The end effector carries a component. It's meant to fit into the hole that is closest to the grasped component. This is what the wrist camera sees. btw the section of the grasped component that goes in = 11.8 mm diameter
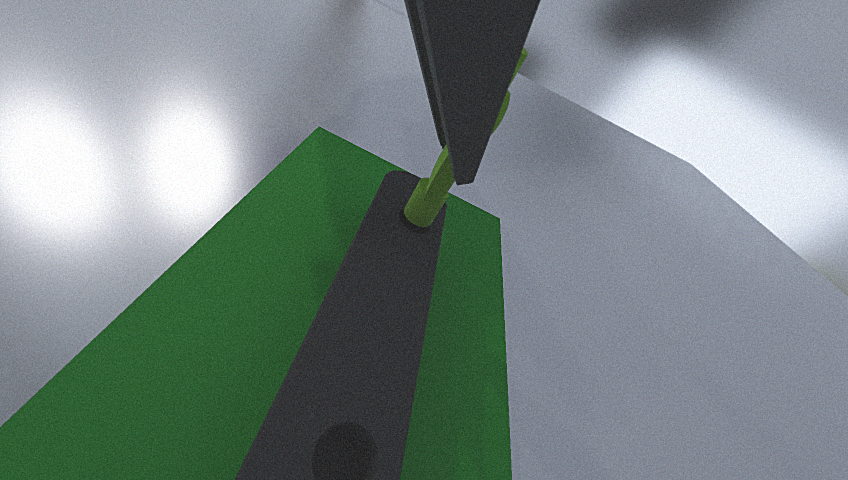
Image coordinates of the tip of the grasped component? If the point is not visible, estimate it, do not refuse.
(417, 216)
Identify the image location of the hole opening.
(414, 220)
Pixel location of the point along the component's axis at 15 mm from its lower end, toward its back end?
(435, 186)
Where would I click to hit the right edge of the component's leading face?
(430, 223)
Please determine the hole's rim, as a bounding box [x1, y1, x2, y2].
[399, 208, 430, 233]
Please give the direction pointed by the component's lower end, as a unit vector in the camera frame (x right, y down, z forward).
[-0.43, 0.66, 0.61]
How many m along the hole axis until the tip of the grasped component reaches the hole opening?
0.002 m
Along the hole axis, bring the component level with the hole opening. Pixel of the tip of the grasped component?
(415, 220)
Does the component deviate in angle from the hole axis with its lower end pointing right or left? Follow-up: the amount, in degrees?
0°
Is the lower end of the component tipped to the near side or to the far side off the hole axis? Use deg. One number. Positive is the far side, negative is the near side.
0
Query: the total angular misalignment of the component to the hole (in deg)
0
